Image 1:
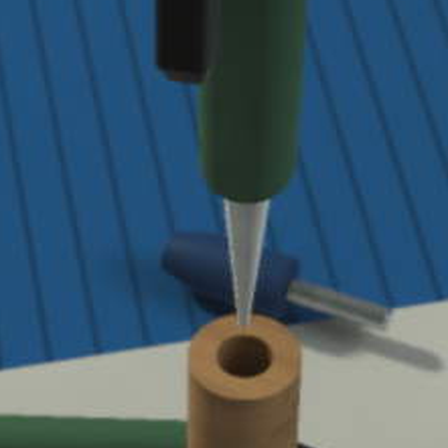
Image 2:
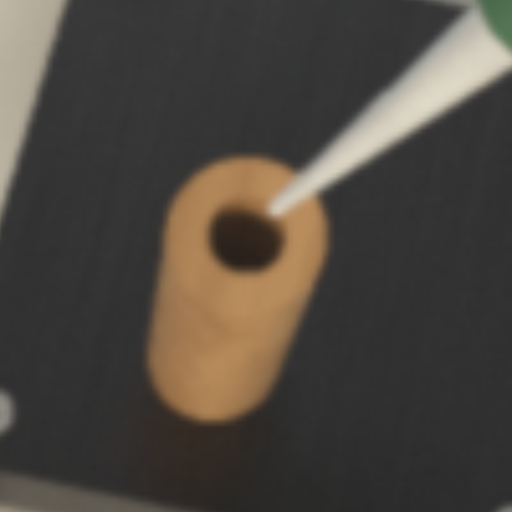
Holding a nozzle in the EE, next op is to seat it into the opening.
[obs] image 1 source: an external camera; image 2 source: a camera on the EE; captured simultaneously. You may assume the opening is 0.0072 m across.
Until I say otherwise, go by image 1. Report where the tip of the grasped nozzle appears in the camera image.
x=243, y=324

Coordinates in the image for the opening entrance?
x=244, y=356

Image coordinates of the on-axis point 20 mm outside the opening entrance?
x=247, y=245

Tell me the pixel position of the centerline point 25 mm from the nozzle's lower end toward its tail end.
x=245, y=241

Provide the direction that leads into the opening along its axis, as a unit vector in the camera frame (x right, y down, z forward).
[0.07, 0.65, 0.76]

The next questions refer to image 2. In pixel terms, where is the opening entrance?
x=247, y=235

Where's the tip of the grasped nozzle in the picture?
x=274, y=209

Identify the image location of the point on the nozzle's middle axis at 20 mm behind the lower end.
x=377, y=128

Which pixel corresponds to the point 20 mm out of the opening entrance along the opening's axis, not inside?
x=264, y=170

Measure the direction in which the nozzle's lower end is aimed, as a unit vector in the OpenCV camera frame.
[-0.51, 0.48, 0.72]

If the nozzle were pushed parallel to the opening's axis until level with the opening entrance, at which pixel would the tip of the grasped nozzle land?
x=267, y=234

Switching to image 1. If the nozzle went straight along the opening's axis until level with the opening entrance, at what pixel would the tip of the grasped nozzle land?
x=242, y=367

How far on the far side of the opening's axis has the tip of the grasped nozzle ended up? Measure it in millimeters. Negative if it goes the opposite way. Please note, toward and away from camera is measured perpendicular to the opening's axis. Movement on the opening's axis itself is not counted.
-1.8

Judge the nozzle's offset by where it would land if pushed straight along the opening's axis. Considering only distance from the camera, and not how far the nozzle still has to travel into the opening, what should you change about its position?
Move it farther from the camera

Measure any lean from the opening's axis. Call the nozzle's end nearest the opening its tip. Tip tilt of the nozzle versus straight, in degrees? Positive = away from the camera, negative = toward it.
+20°

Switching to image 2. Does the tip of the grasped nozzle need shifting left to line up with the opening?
yes

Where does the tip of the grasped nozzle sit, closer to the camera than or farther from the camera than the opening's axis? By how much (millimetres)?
0.6 mm farther
